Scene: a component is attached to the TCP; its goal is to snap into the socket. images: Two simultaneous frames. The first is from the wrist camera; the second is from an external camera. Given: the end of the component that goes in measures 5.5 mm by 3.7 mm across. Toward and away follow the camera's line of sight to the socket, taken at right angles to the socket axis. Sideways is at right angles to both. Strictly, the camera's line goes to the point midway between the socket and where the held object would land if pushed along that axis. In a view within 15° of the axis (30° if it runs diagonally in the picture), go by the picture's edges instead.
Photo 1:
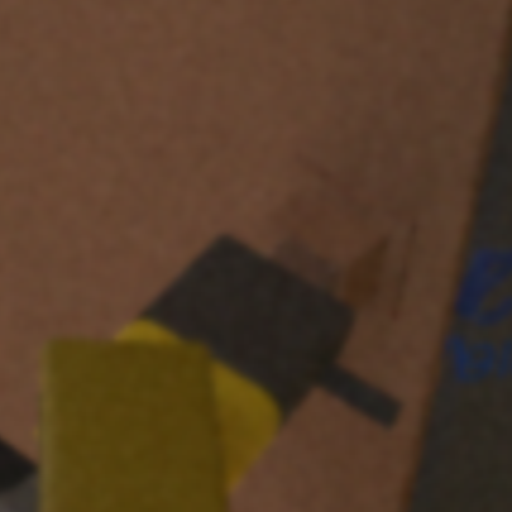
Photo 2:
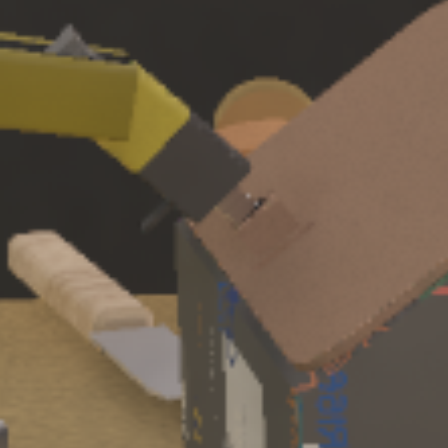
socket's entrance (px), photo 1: x=298, y=274
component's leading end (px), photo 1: x=305, y=264
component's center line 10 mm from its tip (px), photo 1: x=257, y=318
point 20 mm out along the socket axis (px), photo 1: x=162, y=382
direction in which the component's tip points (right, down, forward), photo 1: [0.53, -0.35, 0.77]
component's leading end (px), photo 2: x=245, y=211
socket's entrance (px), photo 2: x=252, y=208
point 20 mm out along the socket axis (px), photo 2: x=183, y=125
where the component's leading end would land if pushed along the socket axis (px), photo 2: x=249, y=216
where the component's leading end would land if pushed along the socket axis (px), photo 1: x=313, y=258
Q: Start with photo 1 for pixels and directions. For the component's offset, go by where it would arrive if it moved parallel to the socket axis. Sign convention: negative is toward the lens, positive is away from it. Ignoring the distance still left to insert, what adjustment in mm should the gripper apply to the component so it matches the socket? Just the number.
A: 3
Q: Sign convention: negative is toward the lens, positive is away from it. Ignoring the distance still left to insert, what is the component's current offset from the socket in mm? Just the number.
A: -3
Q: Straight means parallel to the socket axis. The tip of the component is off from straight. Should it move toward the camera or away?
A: toward
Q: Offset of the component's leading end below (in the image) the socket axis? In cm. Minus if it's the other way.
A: 0.0
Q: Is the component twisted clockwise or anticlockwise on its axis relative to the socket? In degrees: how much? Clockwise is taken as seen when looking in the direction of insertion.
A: Unclear from this view: somewhere between 31° clockwise and 1° clockwise. A closer look or another angle would help.
